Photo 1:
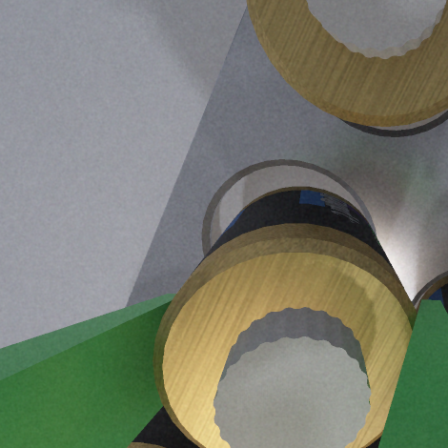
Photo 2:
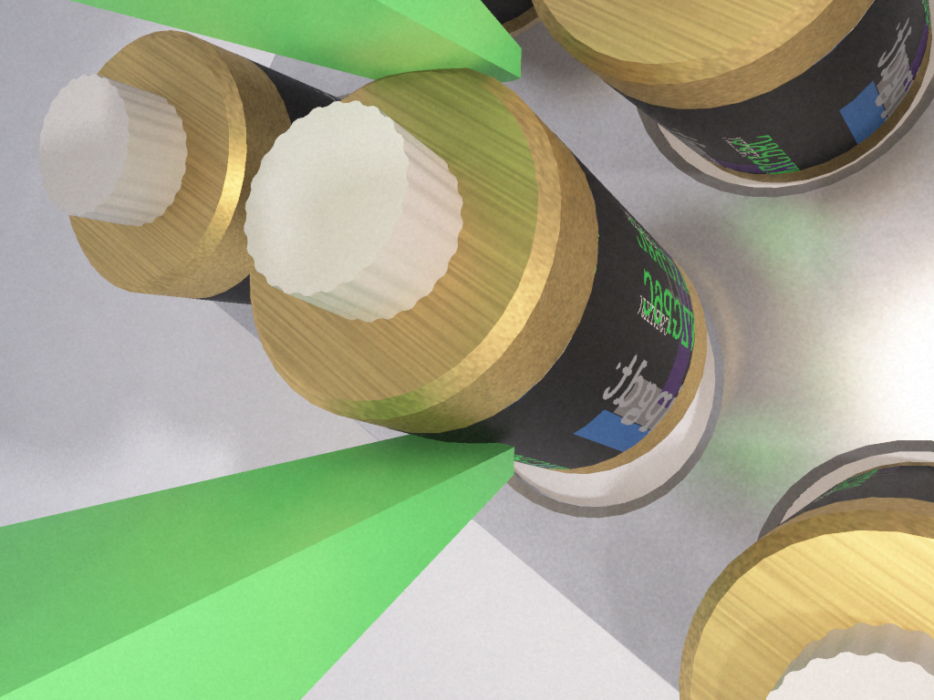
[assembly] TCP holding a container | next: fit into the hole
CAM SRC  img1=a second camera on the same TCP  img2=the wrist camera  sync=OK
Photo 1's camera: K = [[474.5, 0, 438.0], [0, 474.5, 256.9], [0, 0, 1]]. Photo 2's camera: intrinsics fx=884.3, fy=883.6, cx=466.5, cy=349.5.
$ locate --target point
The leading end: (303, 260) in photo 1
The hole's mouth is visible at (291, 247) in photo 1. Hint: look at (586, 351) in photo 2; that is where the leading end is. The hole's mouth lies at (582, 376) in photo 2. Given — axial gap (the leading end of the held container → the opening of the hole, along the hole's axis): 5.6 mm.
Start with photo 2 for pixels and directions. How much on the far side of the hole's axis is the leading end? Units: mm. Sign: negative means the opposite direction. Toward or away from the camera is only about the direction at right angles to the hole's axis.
-3.1
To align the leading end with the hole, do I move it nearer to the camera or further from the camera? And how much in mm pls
further, 3.1 mm
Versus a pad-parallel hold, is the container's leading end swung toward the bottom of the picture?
yes
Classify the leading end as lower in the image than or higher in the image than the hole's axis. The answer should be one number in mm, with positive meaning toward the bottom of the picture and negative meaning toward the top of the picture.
-4.9
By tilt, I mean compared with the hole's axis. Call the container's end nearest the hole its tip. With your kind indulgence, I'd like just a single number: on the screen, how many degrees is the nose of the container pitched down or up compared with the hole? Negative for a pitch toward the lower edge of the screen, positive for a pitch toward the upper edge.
-11°
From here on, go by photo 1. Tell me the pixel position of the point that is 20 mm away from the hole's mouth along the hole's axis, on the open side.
(274, 265)
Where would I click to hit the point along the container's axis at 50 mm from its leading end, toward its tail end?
(299, 324)
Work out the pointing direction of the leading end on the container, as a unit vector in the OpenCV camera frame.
[-0.25, -0.27, 0.93]
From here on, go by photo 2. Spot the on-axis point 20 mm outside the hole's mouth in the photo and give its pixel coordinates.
(538, 376)
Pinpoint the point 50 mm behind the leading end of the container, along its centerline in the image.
(457, 275)
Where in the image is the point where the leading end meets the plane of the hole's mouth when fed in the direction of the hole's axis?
(597, 352)
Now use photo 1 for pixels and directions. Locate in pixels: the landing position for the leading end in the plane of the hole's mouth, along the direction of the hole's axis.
(307, 255)
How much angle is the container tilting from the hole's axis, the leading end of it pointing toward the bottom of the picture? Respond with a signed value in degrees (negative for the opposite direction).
0
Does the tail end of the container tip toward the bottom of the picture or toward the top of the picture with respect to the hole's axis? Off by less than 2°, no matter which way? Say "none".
none
